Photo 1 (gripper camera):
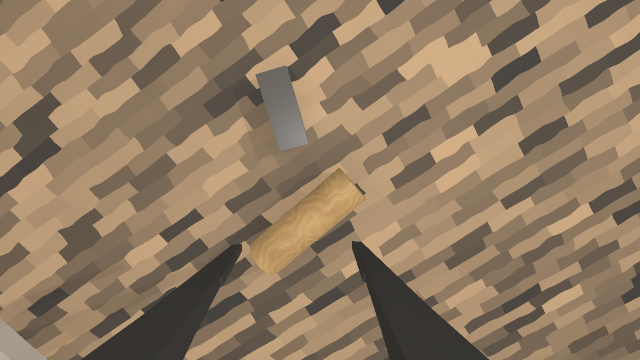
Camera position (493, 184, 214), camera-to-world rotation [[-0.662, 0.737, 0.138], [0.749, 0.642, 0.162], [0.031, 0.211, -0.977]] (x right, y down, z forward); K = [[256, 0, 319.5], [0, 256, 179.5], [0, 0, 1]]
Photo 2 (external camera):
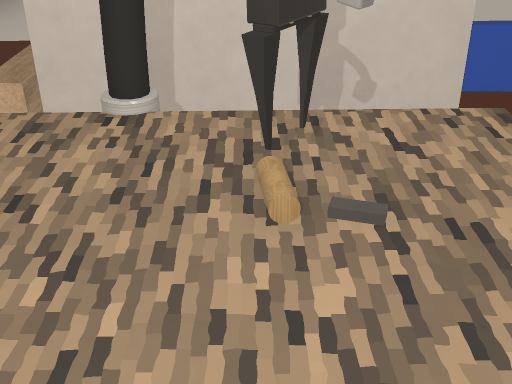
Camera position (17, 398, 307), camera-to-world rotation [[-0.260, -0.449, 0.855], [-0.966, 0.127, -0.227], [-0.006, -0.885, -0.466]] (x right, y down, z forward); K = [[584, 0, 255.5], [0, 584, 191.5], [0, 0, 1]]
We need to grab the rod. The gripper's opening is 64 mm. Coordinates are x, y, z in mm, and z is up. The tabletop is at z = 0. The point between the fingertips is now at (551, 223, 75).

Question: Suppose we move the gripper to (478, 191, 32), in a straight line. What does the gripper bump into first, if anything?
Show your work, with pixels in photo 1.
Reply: Path of the gripper's tip: (297, 245) to (333, 115)
Height above the table: 75 mm to 32 mm
Nothing is in the way.
Answer: Nothing
